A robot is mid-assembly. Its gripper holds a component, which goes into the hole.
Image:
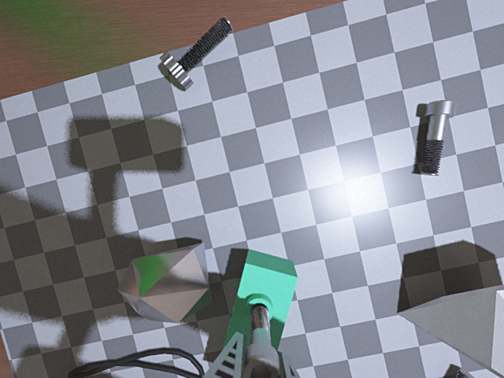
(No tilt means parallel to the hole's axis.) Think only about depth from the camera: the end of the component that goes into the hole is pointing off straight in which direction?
Away from the camera

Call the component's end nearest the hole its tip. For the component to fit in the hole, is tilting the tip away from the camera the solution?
No

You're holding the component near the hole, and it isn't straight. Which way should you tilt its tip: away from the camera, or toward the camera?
toward
